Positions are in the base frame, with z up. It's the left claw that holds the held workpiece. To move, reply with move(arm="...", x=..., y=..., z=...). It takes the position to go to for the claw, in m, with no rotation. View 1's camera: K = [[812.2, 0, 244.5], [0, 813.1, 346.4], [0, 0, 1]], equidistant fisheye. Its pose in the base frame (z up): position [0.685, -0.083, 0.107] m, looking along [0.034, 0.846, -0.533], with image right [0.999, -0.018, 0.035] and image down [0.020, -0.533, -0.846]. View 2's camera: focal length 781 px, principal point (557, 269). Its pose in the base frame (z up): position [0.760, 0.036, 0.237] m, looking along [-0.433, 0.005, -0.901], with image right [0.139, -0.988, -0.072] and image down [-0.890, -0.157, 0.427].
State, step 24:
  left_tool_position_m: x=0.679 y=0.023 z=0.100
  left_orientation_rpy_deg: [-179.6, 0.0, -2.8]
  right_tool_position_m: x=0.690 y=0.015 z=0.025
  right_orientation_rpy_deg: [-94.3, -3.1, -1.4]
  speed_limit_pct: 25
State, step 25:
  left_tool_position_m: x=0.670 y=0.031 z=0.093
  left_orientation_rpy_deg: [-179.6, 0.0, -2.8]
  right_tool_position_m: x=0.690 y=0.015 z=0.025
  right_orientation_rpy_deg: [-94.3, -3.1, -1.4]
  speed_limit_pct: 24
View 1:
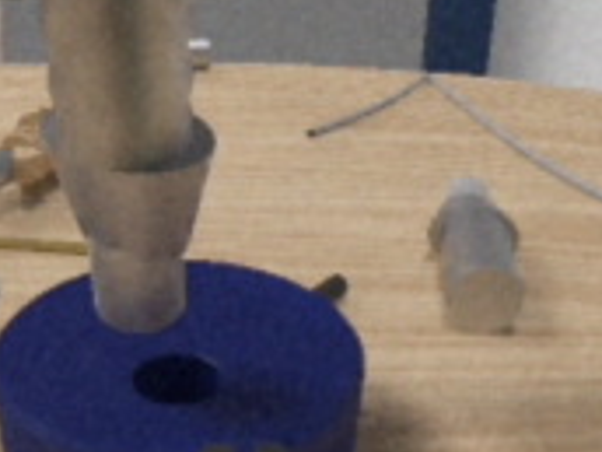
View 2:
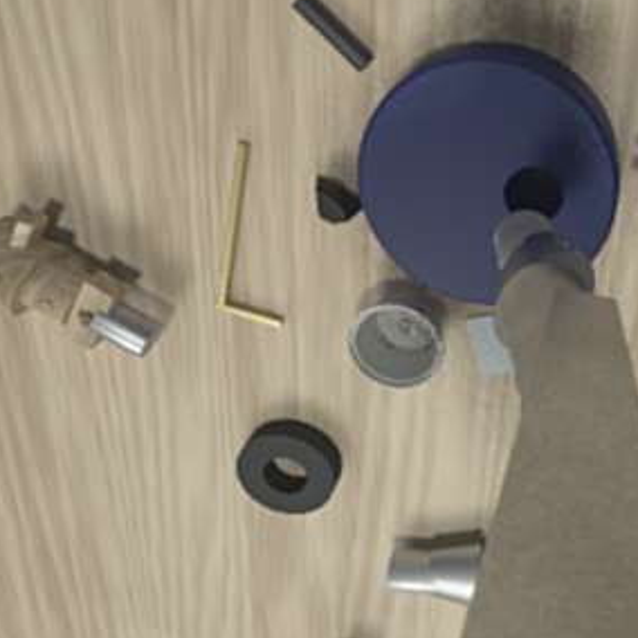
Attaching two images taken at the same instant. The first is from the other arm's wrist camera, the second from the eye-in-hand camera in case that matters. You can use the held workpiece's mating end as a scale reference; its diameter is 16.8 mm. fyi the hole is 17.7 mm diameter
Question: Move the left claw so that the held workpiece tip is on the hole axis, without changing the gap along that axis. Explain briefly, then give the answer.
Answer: Now at x=0.670 y=0.031 z=0.093
Move by x=0.007 y=0.000 z=0.000
x: 0.670 + 0.007 = 0.677
y: 0.031 + 0.000 = 0.031
z: 0.093 + 0.000 = 0.093
=> move(arm="left", x=0.677, y=0.031, z=0.093)
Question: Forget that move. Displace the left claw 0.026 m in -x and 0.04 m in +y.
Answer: move(arm="left", x=0.644, y=0.071, z=0.093)
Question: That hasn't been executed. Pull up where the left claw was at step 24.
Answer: x=0.679 y=0.023 z=0.100
